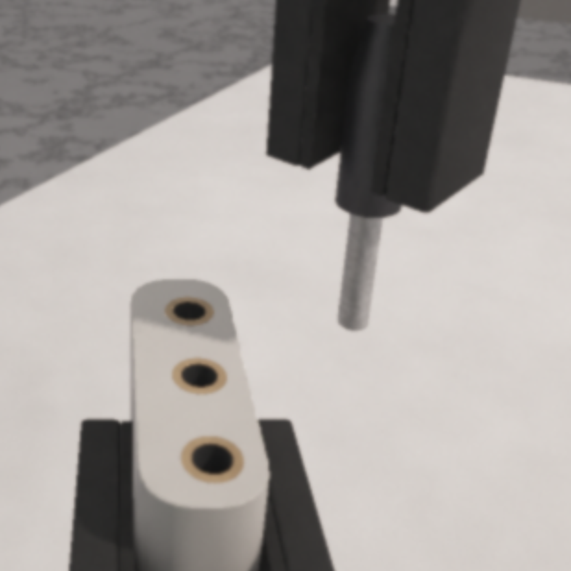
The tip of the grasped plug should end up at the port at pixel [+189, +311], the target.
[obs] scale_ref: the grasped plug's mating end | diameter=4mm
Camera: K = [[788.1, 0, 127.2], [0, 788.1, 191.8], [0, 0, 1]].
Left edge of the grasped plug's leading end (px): (341, 324)
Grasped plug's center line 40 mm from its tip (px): (391, 24)
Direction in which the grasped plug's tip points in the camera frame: [0.02, 0.90, 0.43]

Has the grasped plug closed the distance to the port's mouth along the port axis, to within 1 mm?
Yes
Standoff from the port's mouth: 0.2 mm
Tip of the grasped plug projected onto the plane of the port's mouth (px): (351, 326)

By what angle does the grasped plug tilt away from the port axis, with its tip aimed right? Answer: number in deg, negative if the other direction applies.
1
